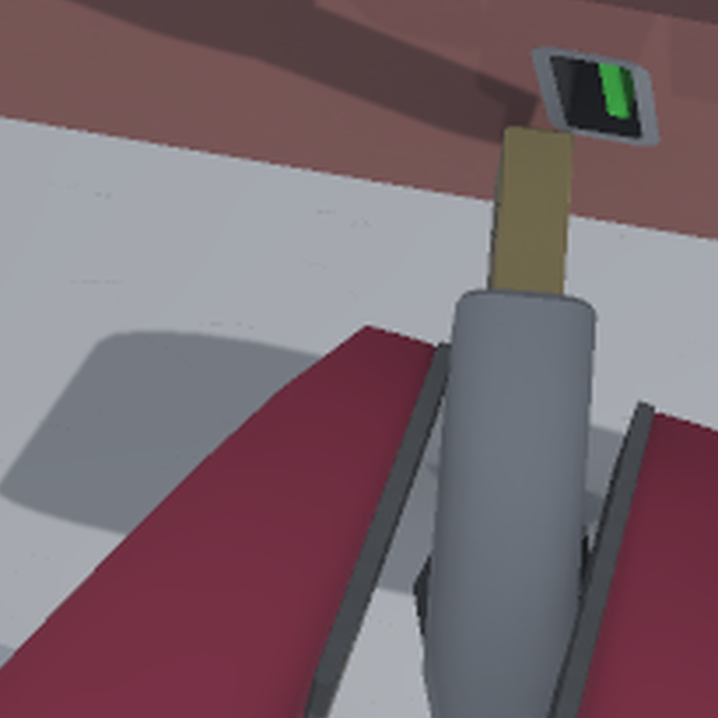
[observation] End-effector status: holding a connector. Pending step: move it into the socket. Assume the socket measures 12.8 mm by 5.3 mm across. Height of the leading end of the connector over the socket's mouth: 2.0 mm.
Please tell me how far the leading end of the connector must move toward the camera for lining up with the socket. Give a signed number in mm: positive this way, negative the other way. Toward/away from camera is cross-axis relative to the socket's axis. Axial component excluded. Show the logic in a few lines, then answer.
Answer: Tip at (533, 158), socket at (597, 98)
Gap along the axis ≈ 2.0 mm
Pushed straight in, it lands at (539, 131)
Its miss has a component of 45.9 px away from the camera
Scale that way ≈ 5.08 px/mm
Offset = 45.9 / 5.08 = 9.0 mm
Answer: +9.0
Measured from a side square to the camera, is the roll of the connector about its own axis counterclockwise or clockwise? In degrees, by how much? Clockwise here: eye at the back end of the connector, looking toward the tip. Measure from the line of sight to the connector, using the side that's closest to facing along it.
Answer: Clockwise, 3°
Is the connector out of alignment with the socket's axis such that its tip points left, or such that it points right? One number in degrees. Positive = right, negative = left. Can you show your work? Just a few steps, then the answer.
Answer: Tip at (533, 158)
30 mm back along its center line: (502, 585)
If it were straight, that would be at (439, 580)
The difference has a component of 62.1 px right
At about 15.78 px/mm, that's 62.1 / 15.78 = 3.9 mm
Its back end leans asin(3.9 / 30) = 7° that way, so its tip points left
Answer: -7
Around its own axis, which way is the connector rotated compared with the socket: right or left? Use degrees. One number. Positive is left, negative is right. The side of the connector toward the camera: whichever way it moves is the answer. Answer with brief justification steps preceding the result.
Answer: Across its tip, its midline runs from (500, 154) to (567, 161)
Matched to the socket, that would run from (500, 156) to (567, 159)
So it's rolled about 10° right
Answer: -10
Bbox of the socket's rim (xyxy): [548, 53, 643, 140]
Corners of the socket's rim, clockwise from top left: (548, 53), (631, 68), (643, 140), (566, 126)
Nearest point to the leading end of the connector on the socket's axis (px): (592, 125)
